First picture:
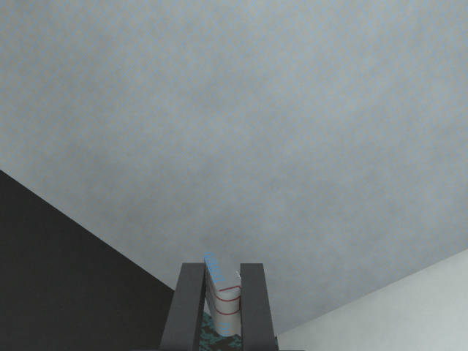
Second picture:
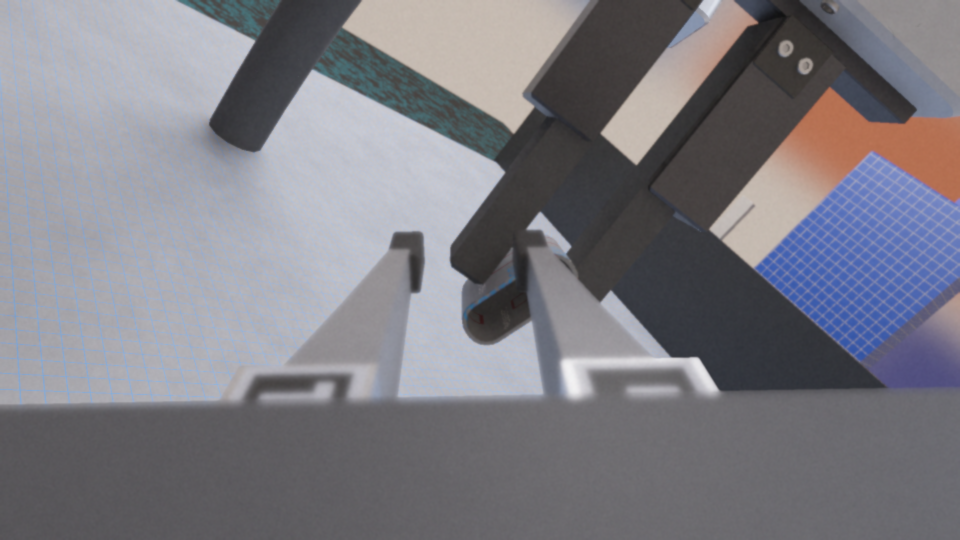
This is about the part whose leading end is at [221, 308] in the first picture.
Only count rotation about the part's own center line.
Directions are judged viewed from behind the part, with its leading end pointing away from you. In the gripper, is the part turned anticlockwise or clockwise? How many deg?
Anticlockwise, 19°
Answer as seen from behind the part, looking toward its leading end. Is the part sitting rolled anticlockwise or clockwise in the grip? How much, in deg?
Anticlockwise, 19°
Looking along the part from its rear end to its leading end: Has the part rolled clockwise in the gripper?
No
